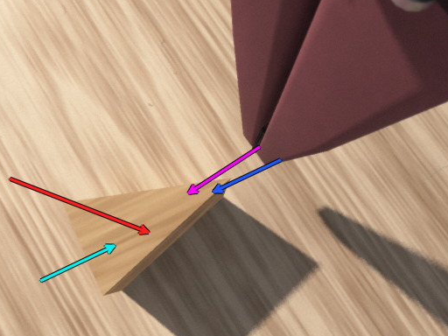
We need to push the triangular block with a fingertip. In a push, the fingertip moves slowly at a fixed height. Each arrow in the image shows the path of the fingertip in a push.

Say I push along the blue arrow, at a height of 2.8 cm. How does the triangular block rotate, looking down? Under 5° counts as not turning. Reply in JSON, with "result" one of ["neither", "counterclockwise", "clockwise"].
{"result": "neither"}
